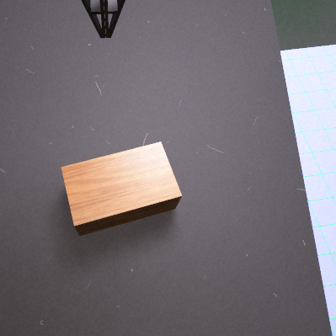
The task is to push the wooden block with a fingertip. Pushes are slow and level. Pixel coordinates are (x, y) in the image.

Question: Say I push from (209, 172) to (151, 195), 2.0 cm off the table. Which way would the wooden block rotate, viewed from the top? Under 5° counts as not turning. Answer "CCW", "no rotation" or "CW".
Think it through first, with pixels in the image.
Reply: In the image, it goes mostly left.
The center of mass is at (120, 188).
The push's line passes below the center of mass.
Pushing left, below the center of mass, turns it clockwise.
Answer: CW
